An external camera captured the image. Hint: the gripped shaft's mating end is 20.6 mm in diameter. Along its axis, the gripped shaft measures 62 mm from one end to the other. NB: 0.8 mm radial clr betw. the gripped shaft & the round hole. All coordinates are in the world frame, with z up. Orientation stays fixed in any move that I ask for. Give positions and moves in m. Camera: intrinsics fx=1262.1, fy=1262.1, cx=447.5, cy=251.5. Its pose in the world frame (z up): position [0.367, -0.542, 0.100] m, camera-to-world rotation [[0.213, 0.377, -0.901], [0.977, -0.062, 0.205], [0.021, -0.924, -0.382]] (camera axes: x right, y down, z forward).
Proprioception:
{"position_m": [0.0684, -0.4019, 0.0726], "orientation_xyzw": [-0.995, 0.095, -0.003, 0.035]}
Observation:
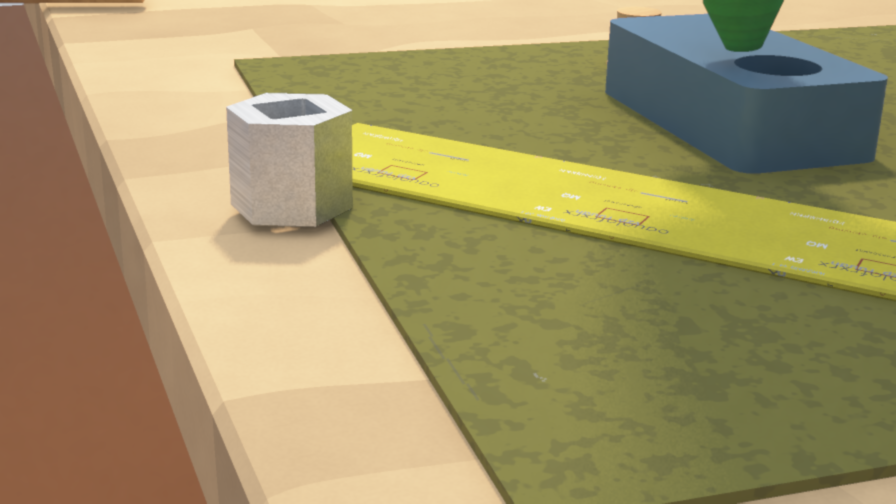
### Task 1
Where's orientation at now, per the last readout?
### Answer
[-0.995, 0.095, -0.003, 0.035]
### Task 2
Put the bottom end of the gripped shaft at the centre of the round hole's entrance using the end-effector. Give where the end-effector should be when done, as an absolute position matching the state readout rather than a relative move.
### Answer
[0.0737, -0.3943, 0.0688]
